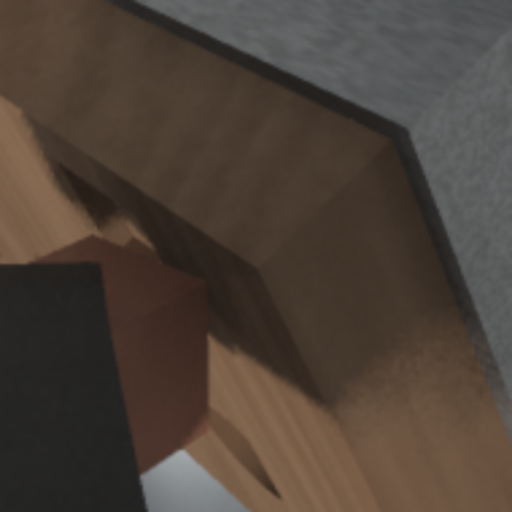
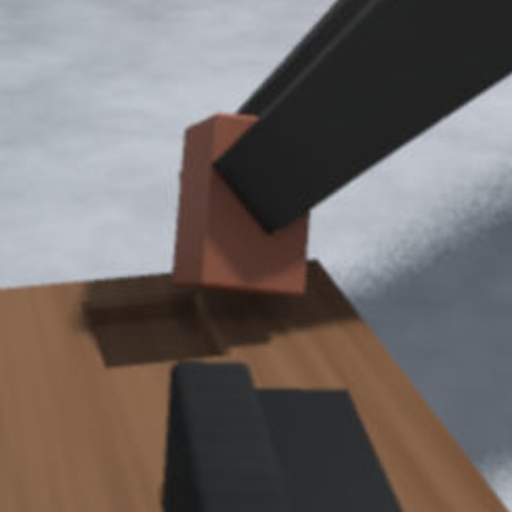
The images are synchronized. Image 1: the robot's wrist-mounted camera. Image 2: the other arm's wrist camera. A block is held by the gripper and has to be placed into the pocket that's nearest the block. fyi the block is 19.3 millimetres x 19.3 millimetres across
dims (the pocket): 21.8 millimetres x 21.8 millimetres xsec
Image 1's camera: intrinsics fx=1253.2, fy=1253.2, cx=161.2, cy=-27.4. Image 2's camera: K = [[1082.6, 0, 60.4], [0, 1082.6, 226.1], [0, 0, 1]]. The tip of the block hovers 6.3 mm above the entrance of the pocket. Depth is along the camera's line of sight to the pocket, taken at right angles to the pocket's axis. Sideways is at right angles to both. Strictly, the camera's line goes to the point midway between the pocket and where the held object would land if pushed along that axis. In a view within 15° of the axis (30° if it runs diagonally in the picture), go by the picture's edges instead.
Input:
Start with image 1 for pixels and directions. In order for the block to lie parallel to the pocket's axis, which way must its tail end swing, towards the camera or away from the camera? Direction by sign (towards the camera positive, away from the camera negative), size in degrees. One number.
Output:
-29
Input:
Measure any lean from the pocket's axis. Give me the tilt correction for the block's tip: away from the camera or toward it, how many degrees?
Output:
Toward the camera, 29°
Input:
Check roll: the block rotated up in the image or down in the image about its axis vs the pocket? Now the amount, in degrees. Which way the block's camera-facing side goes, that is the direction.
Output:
up, 1 degree
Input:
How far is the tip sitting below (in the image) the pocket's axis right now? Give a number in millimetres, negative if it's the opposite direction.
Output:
10.9
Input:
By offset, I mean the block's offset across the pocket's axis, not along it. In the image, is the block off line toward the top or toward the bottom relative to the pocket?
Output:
Toward the bottom
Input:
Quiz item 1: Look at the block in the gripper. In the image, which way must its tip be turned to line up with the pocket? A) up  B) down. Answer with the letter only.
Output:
A
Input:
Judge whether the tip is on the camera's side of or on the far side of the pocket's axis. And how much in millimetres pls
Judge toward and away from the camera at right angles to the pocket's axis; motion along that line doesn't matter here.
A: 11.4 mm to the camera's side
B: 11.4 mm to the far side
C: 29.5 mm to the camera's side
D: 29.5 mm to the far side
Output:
A
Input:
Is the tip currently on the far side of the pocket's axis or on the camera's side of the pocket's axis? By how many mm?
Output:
camera's side, 11.4 mm
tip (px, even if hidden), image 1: [152, 327]
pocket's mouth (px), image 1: [120, 241]
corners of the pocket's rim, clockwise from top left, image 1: [45, 155], [134, 219], [197, 329], [107, 260]
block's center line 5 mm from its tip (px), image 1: [123, 343]
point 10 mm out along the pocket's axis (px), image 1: [63, 291]
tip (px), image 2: [234, 290]
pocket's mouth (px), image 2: [152, 327]
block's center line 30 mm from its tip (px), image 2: [248, 132]
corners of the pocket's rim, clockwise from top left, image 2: [86, 304], [194, 293], [224, 352], [105, 365]
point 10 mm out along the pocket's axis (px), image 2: [152, 281]
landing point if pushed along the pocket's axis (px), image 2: [233, 319]
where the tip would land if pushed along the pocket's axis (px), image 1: [189, 293]
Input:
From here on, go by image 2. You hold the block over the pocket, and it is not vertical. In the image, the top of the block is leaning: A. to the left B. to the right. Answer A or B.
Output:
B
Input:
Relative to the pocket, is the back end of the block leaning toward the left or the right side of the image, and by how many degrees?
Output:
Toward the right side, 3 degrees
